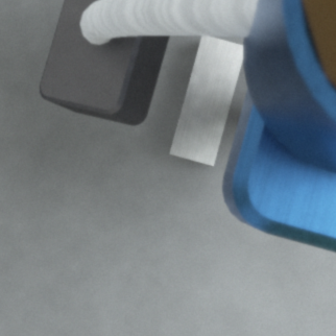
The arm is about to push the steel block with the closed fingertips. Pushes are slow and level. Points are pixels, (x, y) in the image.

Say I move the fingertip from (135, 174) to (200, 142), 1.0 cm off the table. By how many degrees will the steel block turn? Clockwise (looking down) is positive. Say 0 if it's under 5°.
-19
